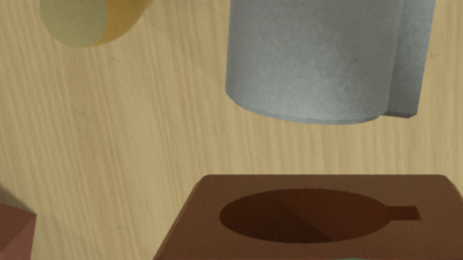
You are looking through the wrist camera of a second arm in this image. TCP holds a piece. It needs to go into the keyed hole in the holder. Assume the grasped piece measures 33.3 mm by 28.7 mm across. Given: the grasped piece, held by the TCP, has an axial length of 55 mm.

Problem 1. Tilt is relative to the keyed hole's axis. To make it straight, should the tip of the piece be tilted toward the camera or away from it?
The tip should be tilted 4° toward the camera.

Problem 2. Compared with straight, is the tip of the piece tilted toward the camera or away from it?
The tip is tilted 4° away from the camera.

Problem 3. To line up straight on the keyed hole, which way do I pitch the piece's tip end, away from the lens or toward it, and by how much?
Toward the lens, 4°

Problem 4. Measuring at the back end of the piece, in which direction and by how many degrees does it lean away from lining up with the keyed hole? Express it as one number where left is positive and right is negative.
-6°

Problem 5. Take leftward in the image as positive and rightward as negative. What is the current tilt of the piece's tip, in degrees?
6°

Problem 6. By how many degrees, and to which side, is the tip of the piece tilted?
6° to the left

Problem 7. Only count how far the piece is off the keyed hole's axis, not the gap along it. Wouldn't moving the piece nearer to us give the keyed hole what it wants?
Yes

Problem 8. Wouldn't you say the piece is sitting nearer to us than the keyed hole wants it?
No
